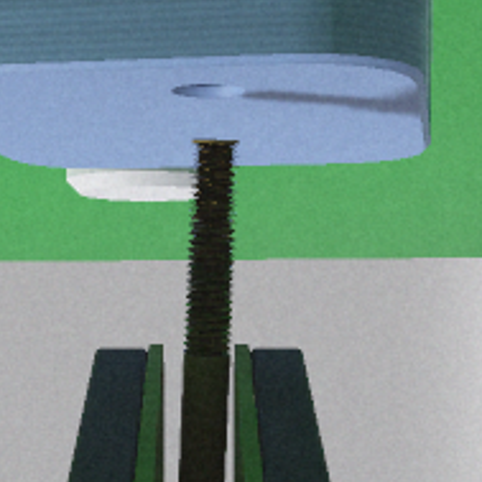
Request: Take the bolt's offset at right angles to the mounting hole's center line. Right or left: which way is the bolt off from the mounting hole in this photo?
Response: It's off to the right.
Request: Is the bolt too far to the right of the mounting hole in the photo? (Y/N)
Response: Y
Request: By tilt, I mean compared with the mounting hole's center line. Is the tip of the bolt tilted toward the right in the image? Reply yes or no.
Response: yes
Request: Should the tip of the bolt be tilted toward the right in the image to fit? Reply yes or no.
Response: no
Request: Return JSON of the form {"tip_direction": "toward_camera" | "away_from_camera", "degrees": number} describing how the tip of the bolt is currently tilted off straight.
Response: {"tip_direction": "toward_camera", "degrees": 8.7}
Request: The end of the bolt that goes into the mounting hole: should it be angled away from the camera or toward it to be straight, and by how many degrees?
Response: Away from the camera, 8.7°
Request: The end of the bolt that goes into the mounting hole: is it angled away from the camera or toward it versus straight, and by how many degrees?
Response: Toward the camera, 8.7°
